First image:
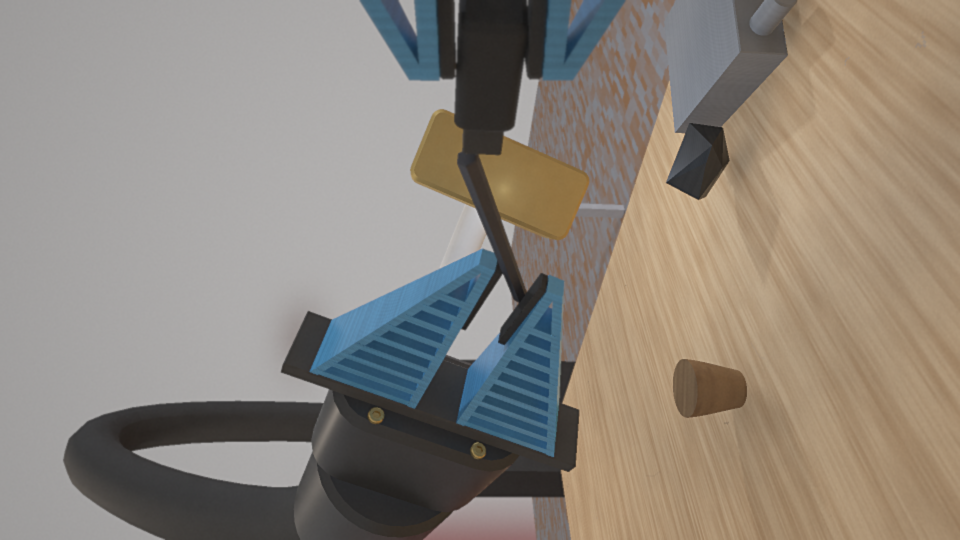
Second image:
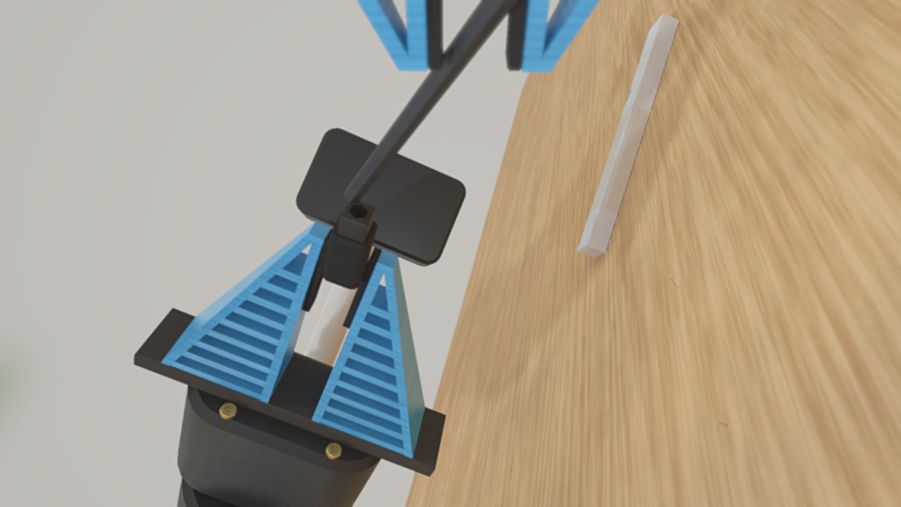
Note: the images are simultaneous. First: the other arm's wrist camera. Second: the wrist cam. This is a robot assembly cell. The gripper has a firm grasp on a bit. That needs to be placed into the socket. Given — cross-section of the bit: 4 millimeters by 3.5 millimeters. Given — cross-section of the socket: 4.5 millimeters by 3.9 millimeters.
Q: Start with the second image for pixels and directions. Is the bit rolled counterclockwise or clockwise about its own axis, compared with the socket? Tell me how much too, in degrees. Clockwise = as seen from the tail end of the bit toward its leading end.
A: counterclockwise, 5 degrees
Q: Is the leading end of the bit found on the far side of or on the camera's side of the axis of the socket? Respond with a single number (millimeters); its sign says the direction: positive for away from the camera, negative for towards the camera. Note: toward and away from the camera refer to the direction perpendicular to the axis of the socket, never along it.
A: 0.9
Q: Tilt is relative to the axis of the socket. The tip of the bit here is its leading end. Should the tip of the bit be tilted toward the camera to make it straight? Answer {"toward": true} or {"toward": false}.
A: {"toward": true}
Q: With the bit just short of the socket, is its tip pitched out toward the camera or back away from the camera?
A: Back away from the camera
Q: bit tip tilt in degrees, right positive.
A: -13
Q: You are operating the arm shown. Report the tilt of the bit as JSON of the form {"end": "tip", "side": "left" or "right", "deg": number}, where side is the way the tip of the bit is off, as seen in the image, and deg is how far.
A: {"end": "tip", "side": "left", "deg": 13}
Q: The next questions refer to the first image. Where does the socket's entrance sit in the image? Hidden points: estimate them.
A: (481, 141)
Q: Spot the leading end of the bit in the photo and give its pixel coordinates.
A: (466, 156)
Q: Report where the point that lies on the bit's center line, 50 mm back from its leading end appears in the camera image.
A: (512, 275)
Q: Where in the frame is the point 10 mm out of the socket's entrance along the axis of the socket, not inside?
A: (477, 183)
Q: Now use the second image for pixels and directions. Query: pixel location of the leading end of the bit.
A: (351, 196)
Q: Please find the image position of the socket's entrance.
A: (358, 211)
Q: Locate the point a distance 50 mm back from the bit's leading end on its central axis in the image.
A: (461, 50)
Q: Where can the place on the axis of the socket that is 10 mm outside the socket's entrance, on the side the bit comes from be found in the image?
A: (365, 180)
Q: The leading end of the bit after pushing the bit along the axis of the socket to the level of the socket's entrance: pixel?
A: (349, 206)
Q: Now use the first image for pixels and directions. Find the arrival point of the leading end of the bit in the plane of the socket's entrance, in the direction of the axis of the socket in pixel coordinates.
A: (467, 142)
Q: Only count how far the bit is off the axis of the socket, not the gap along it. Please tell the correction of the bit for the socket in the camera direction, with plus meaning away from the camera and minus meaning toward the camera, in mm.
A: +0.6 mm
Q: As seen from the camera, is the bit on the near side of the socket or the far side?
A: near
